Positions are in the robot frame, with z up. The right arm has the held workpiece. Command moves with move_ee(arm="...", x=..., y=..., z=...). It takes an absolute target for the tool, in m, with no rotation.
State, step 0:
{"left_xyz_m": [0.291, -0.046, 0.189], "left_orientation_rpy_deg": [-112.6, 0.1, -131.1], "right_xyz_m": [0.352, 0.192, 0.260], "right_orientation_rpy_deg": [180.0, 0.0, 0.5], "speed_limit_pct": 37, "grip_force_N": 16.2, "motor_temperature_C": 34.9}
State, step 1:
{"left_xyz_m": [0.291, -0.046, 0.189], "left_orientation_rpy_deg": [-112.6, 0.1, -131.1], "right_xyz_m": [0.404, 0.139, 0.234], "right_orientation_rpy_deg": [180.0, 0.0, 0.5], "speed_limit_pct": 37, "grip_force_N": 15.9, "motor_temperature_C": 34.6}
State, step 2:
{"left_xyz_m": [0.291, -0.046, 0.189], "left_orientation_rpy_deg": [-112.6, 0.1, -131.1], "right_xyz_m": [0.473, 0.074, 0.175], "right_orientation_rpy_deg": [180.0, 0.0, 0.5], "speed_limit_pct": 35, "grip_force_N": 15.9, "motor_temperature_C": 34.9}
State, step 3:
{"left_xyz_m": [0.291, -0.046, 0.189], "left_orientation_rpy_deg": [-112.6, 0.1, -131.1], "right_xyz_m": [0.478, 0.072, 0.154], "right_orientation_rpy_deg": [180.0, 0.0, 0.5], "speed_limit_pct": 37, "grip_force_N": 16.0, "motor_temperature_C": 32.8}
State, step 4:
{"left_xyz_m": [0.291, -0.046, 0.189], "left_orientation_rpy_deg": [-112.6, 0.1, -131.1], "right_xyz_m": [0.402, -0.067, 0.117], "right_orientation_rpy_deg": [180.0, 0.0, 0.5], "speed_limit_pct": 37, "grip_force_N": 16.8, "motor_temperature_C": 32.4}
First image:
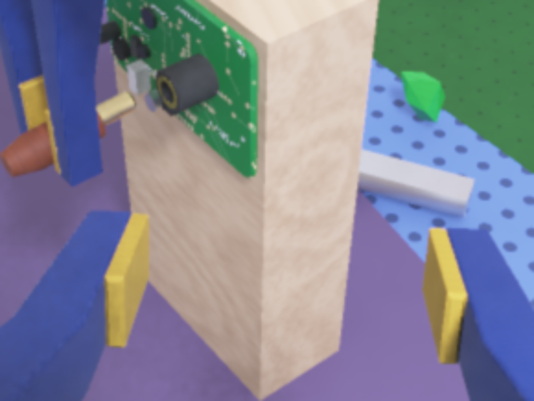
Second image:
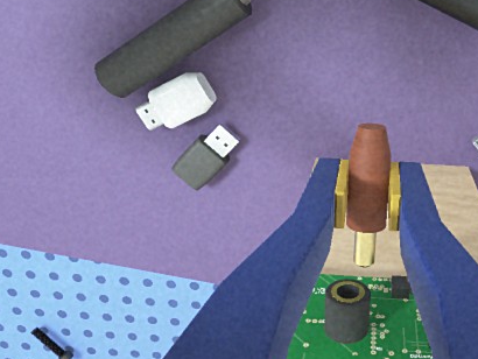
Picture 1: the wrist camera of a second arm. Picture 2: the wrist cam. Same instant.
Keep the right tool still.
move_ee(arm="right", x=0.402, y=-0.067, z=0.117)
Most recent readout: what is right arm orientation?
[180.0, 0.0, 0.5]
